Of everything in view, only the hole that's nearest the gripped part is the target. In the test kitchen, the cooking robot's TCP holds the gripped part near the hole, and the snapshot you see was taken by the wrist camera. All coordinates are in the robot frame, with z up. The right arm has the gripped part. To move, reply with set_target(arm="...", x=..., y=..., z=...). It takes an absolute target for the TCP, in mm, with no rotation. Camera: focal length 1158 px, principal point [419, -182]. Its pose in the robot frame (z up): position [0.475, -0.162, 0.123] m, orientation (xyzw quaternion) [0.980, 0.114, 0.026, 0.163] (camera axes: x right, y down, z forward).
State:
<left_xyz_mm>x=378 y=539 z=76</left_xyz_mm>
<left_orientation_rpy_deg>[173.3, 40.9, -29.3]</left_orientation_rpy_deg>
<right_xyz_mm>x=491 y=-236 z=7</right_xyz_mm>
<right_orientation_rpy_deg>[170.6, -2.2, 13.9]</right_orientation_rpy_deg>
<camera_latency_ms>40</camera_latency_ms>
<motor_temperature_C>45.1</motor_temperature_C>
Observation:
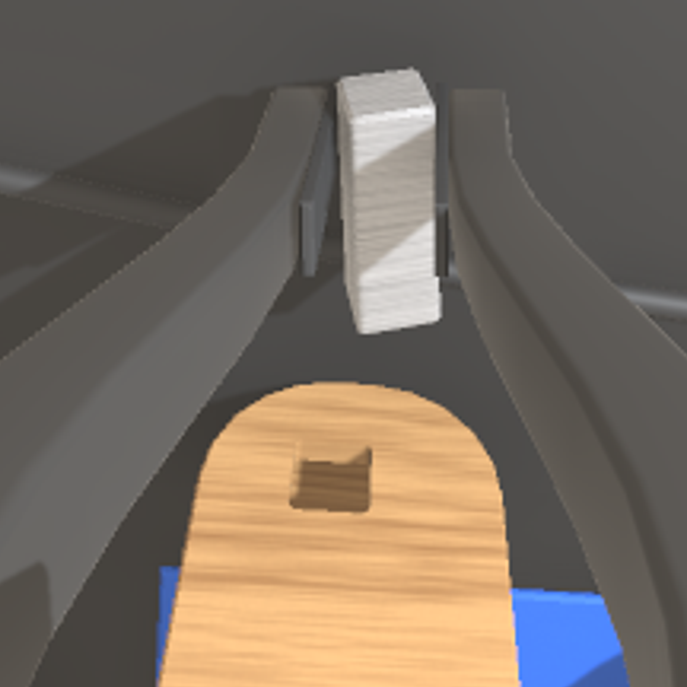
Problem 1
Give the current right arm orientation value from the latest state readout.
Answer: [170.6, -2.2, 13.9]
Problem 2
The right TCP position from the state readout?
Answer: x=491 y=-236 z=7
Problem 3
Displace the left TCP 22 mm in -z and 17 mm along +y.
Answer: set_target(arm="left", x=378, y=556, z=54)
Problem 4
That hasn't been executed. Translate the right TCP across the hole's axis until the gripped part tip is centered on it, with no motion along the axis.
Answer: set_target(arm="right", x=486, y=-237, z=7)
